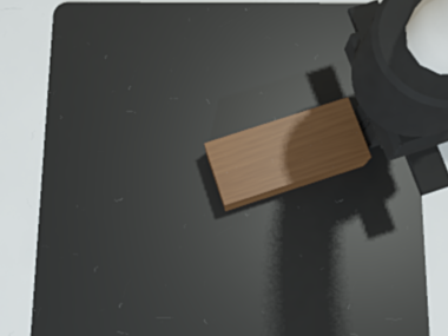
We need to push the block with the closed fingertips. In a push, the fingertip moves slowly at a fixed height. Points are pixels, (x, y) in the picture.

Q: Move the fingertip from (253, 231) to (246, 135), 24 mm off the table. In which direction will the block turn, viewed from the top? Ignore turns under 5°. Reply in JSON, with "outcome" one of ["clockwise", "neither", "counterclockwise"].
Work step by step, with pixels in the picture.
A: In the picture, it goes mostly up.
The center of mass is at (285, 154).
The push's line passes left of the center of mass.
Pushing up, left of the center of mass, turns it clockwise.
Answer: {"outcome": "clockwise"}
